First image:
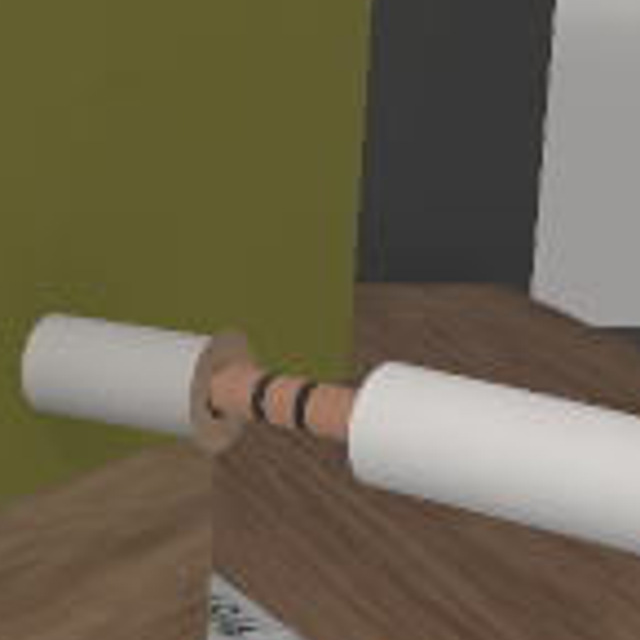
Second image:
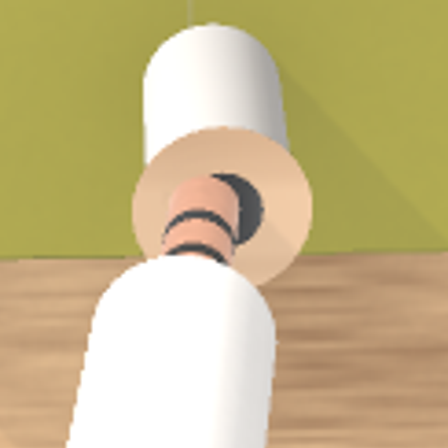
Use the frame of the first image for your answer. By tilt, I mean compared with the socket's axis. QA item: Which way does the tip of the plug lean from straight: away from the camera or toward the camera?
The tip leans 5° away from the camera.
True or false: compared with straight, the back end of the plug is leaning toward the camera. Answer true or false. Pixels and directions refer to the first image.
true
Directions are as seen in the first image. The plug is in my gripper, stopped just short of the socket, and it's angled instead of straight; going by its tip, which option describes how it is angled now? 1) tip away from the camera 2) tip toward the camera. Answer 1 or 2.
1
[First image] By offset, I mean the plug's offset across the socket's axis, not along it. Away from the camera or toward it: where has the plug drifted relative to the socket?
Toward it
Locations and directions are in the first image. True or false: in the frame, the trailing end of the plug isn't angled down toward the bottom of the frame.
False
